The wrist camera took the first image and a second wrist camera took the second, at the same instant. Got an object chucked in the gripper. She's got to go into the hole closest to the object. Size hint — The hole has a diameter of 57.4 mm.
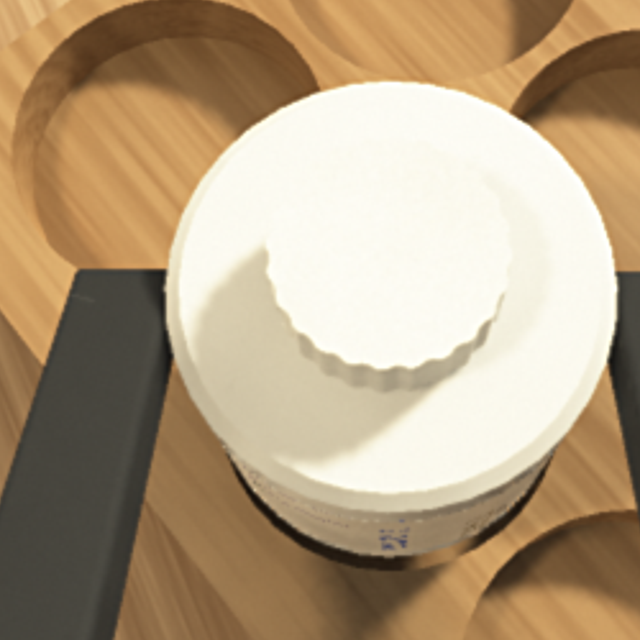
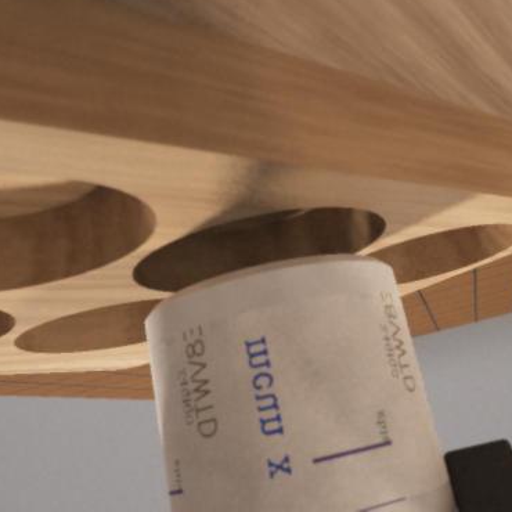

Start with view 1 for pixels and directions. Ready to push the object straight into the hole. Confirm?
Yes. It's lined up and straight, so guide it straight in.
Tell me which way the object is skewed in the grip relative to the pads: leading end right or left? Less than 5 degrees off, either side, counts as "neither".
neither
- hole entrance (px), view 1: [388, 397]
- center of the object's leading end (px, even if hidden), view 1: [388, 385]
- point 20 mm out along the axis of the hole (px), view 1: [388, 369]
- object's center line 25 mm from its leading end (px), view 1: [388, 346]
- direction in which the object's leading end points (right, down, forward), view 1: [0.06, 0.28, 0.96]
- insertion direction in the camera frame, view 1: [0.06, 0.28, 0.96]
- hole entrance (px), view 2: [261, 255]
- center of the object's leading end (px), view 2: [269, 291]
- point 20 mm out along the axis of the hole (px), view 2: [279, 343]
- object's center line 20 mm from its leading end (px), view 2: [288, 383]
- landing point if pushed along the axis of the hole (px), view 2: [261, 255]
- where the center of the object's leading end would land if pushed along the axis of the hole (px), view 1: [388, 397]
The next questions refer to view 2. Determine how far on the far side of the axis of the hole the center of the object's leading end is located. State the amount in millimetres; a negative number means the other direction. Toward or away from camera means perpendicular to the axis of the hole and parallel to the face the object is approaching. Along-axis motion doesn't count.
0.1
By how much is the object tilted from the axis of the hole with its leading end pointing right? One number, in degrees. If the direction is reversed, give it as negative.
0
